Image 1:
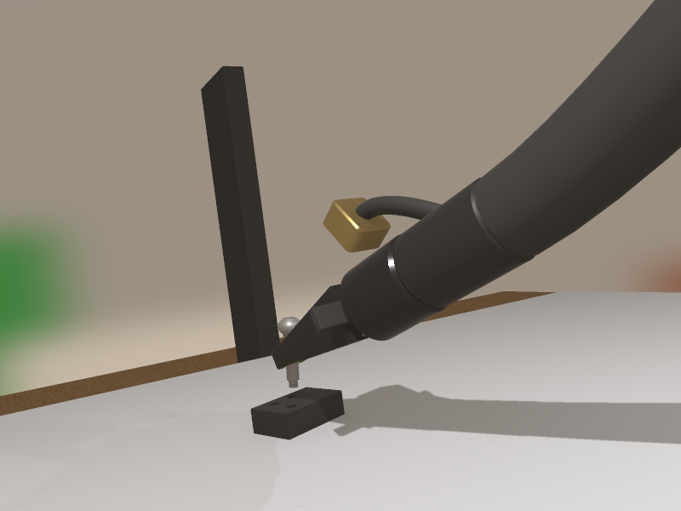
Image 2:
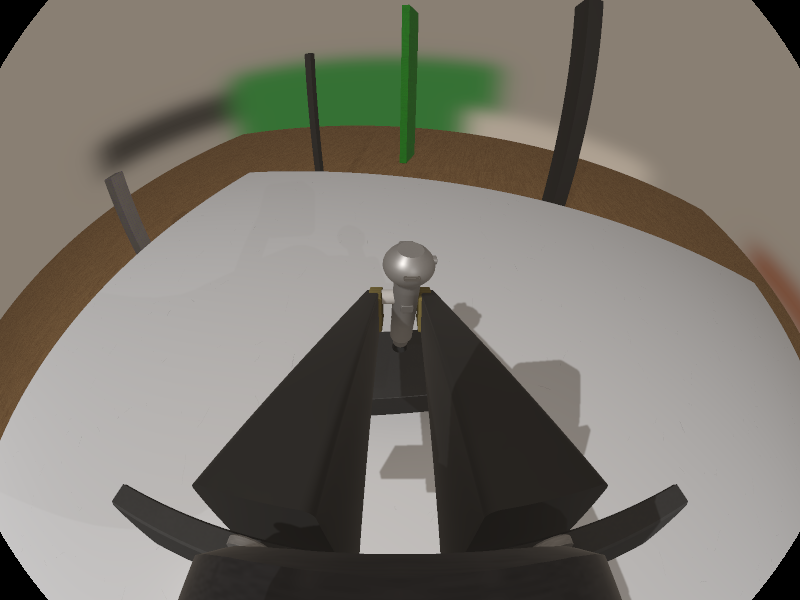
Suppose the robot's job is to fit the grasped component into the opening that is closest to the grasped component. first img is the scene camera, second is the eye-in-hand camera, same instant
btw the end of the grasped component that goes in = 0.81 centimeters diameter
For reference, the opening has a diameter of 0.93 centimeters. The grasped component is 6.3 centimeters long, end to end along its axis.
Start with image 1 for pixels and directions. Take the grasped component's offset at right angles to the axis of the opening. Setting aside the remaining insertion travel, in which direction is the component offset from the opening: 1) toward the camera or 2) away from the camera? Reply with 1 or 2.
1
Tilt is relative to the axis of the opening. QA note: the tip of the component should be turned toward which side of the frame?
Right
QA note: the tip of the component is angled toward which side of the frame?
Left
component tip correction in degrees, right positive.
4
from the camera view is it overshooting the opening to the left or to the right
to the right
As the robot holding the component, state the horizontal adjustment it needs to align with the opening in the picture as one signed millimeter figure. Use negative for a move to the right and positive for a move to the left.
+2.4 mm
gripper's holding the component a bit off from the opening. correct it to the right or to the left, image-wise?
to the left
